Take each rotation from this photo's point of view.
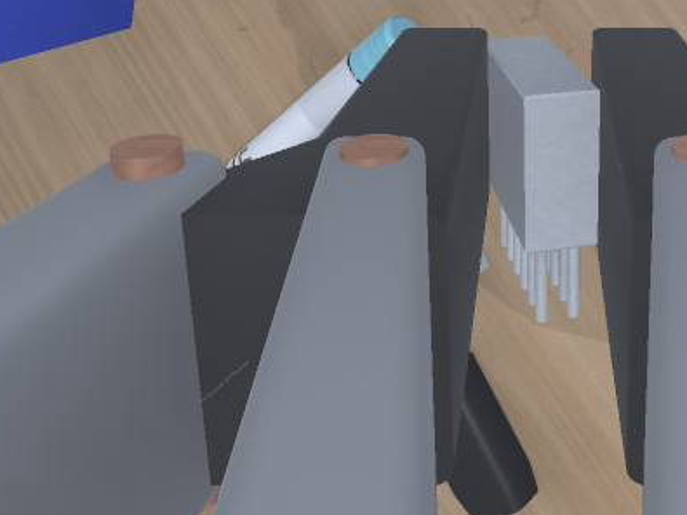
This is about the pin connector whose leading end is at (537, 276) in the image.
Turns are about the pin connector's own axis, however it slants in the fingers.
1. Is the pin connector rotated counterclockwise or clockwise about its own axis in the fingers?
Counterclockwise
